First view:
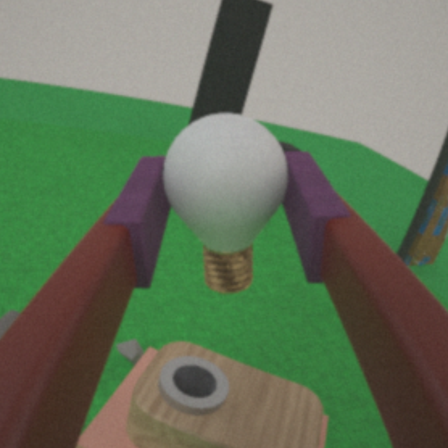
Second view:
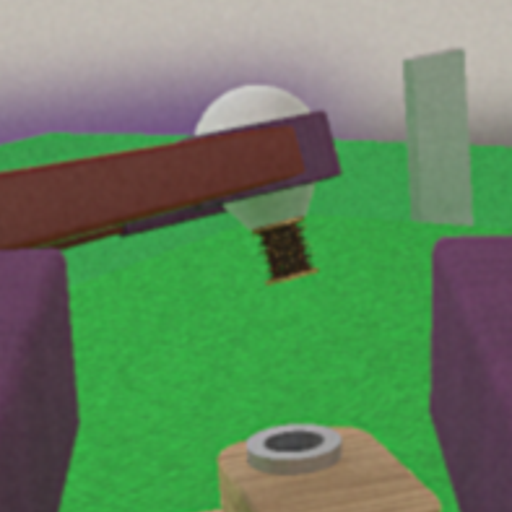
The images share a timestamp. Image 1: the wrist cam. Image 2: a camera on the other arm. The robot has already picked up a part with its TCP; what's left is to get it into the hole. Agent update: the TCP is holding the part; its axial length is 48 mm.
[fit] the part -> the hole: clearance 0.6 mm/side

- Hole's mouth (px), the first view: (195, 380)
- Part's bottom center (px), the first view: (228, 280)
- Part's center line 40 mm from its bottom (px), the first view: (224, 145)
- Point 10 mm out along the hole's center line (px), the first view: (202, 361)
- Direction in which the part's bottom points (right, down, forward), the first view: [0.04, 0.93, 0.37]
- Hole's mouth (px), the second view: (293, 441)
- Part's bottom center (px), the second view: (292, 279)
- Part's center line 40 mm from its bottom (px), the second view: (249, 118)
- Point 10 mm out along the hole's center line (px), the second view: (291, 403)
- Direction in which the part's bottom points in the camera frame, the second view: [0.26, 0.96, 0.04]
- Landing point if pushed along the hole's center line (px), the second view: (303, 438)
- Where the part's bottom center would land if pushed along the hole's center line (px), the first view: (195, 374)
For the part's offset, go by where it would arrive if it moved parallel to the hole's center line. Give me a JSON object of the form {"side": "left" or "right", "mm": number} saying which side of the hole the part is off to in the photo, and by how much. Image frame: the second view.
{"side": "right", "mm": 2.5}
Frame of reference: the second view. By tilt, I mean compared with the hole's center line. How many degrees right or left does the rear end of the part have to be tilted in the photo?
11° right.
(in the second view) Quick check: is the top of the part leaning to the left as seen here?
Yes.
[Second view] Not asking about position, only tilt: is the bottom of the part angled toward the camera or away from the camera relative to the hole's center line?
Toward
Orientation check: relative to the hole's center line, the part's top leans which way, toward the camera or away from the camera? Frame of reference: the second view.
Away
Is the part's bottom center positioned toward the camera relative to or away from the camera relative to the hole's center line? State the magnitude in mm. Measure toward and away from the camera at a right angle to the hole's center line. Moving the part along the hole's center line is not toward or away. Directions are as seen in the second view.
Away, 1.4 mm
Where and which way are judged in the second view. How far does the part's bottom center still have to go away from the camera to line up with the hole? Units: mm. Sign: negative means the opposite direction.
-1.4
